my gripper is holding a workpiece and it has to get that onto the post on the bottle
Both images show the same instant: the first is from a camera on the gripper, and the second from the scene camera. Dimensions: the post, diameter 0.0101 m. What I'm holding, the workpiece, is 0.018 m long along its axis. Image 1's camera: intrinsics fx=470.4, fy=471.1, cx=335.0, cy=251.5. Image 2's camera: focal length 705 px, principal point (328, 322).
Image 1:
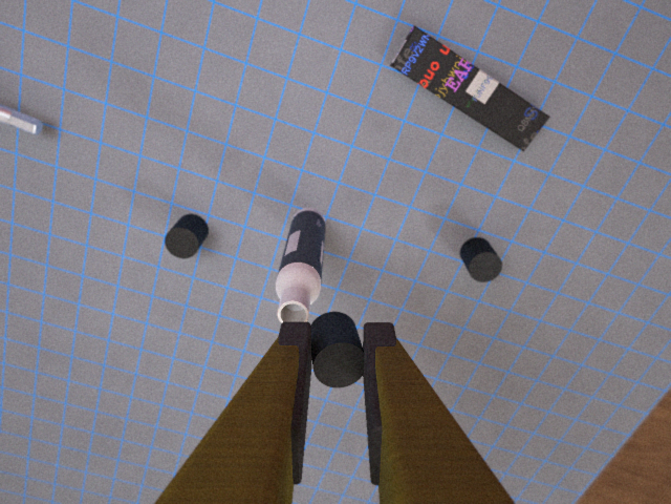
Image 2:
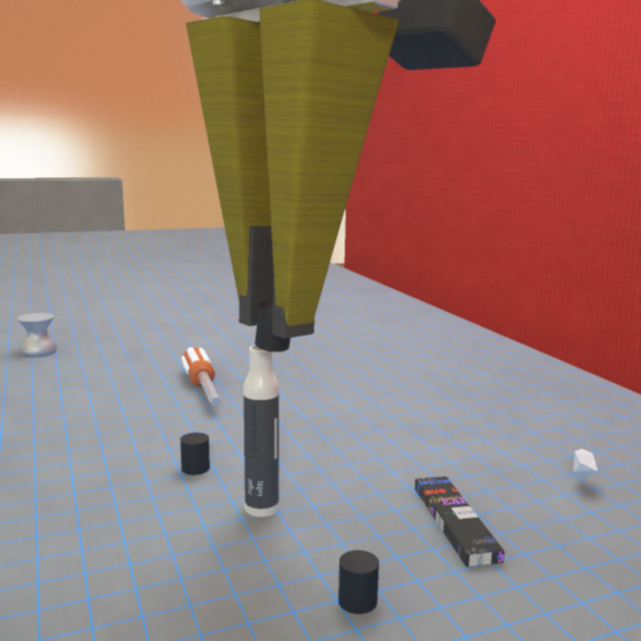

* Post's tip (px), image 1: (293, 315)
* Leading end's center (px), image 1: (332, 332)
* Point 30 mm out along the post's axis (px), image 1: (282, 377)
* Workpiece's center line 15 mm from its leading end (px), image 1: (338, 360)
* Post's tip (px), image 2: (260, 347)
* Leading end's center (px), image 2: (272, 345)
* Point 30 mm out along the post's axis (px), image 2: (260, 281)
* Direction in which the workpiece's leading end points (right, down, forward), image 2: [-0.14, 0.94, 0.32]
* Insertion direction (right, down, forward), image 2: [-0.02, 0.97, 0.25]
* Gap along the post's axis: 4.4 mm
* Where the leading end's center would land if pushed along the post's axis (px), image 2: (272, 355)
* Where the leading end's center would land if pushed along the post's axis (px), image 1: (332, 324)
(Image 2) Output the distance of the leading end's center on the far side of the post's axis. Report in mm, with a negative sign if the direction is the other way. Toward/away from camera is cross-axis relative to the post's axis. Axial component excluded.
-12.1
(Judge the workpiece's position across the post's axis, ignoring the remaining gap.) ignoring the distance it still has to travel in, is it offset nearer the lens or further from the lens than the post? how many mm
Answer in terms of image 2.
nearer the lens, 12.1 mm
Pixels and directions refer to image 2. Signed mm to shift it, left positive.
4.8 mm
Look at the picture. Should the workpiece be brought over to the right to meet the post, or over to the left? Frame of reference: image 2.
left
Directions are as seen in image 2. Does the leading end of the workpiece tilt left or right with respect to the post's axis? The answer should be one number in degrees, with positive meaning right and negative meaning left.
-7
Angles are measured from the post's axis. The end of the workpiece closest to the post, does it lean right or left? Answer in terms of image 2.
It leans left.
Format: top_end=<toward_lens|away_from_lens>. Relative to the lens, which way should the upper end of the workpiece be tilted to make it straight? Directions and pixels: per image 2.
top_end=away_from_lens
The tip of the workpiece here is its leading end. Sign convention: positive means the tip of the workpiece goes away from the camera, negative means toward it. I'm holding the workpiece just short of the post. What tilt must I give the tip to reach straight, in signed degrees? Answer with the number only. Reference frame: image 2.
-5
